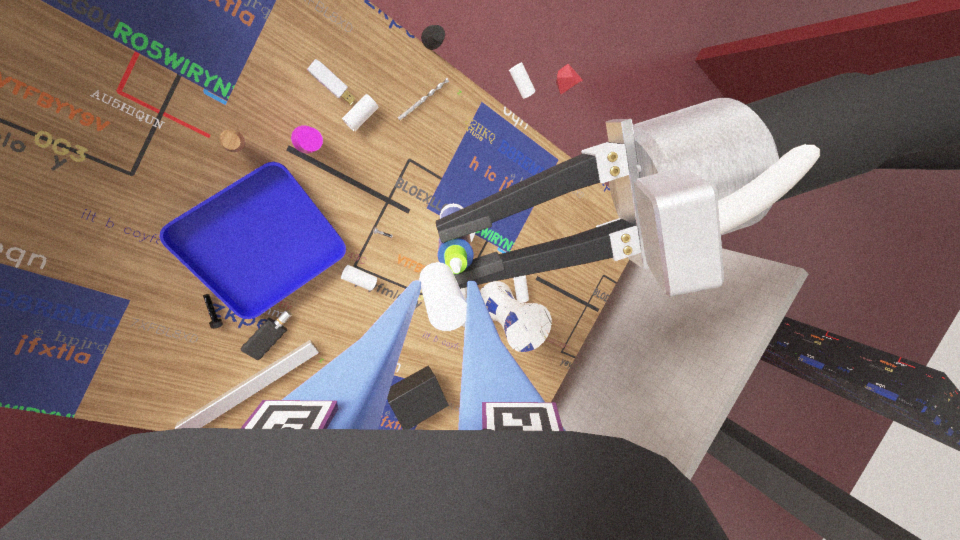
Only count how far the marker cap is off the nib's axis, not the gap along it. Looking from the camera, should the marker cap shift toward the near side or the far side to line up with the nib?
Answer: Near side
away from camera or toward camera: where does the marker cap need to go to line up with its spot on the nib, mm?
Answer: toward camera, 1.4 mm
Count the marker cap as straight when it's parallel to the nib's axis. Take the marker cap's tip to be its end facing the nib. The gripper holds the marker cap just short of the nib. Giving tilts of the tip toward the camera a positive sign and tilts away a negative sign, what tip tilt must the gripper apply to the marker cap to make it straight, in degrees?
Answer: -3°
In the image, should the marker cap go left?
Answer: No
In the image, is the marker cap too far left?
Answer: Yes
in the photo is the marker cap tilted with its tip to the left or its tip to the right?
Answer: left
